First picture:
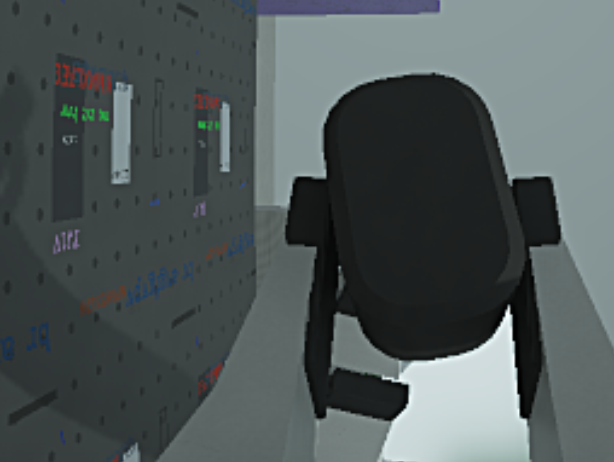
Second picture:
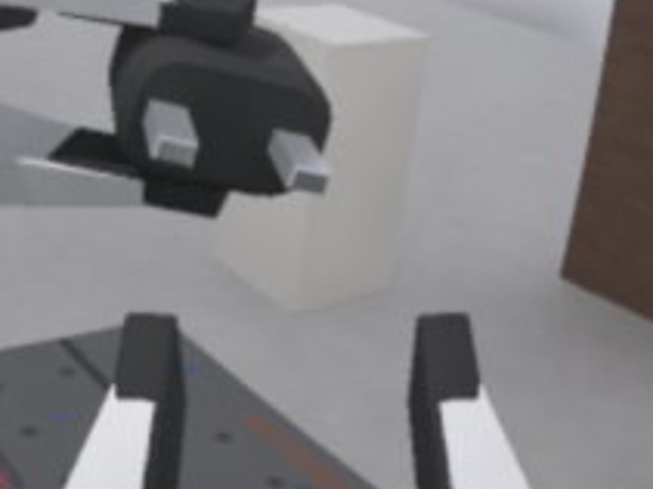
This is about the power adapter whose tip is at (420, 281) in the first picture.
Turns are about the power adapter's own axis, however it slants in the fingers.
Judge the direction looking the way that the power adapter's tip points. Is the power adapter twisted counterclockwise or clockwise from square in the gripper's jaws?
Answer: Counterclockwise
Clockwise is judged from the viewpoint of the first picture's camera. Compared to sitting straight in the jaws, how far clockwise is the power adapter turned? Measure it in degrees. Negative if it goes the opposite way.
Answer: -11
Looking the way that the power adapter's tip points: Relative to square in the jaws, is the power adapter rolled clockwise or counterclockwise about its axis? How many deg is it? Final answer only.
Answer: 11° counterclockwise
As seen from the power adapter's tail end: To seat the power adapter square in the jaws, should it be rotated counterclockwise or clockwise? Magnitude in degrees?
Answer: 11° clockwise
